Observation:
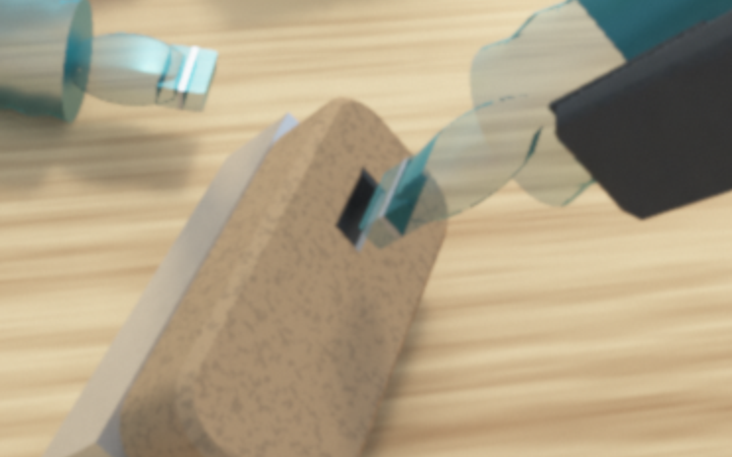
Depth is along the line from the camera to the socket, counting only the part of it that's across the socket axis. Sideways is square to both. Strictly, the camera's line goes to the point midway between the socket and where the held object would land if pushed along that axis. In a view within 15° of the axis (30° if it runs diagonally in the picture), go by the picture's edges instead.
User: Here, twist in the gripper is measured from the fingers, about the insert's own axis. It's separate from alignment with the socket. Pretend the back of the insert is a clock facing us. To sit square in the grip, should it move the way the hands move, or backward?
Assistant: It should move backward, 9°.

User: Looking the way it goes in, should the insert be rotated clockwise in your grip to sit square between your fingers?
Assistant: No

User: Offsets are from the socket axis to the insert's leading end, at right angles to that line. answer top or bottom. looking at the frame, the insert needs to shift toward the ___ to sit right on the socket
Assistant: top

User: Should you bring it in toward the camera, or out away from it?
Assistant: Out away from it
